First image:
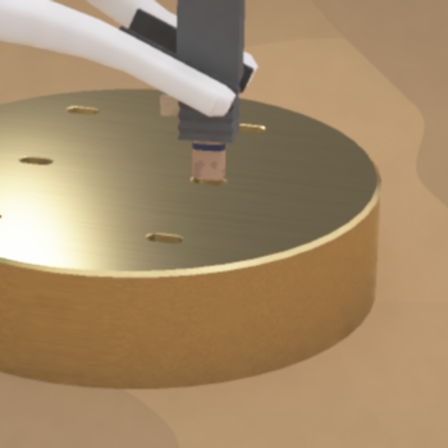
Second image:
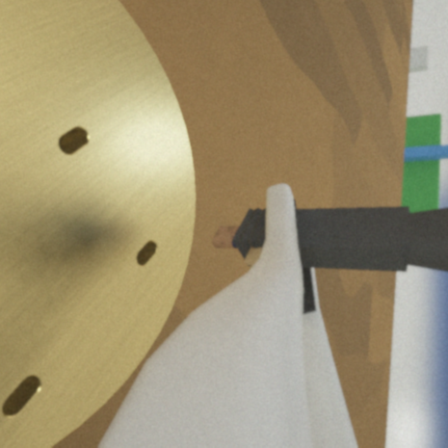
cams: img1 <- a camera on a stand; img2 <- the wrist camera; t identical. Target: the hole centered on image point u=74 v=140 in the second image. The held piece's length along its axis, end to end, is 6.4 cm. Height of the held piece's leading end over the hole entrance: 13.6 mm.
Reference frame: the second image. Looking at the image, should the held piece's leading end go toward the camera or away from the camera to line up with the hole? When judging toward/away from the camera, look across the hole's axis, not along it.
toward
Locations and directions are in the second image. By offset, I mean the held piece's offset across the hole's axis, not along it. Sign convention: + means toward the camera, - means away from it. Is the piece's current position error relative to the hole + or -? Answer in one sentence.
The error is -.
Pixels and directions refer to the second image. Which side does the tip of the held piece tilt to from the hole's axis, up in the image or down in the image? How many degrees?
down, 0.4°
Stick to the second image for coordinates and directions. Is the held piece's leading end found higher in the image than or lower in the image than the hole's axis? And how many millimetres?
lower, 20.8 mm
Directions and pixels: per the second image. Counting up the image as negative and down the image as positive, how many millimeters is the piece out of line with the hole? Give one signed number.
+20.8 mm
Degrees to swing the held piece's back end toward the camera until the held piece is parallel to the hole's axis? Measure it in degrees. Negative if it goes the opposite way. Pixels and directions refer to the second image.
-0.4
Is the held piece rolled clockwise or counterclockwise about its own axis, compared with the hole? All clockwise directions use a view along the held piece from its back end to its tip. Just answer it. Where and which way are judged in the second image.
counterclockwise
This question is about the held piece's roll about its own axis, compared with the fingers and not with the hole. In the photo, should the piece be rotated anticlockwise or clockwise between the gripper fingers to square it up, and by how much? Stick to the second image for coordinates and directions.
It should be rotated 7.0° clockwise between the fingers.
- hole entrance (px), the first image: (208, 180)
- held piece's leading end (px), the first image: (208, 176)
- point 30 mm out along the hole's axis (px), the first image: (211, 27)
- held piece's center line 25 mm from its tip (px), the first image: (210, 39)
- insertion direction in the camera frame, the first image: [0.03, 0.91, 0.42]
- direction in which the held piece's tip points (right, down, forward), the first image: [0.03, 0.91, 0.41]
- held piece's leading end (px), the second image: (218, 236)
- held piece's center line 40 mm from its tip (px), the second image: (394, 238)
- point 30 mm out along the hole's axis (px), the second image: (205, 123)
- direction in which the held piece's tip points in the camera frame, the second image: [-0.91, 0.01, 0.42]
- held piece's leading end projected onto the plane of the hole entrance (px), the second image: (172, 235)
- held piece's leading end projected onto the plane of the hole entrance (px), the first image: (207, 248)
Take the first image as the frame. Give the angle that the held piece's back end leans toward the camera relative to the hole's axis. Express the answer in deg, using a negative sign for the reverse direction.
-0.6
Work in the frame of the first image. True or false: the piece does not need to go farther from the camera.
False
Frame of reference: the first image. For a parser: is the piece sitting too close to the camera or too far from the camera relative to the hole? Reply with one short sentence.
It is too close to the camera.
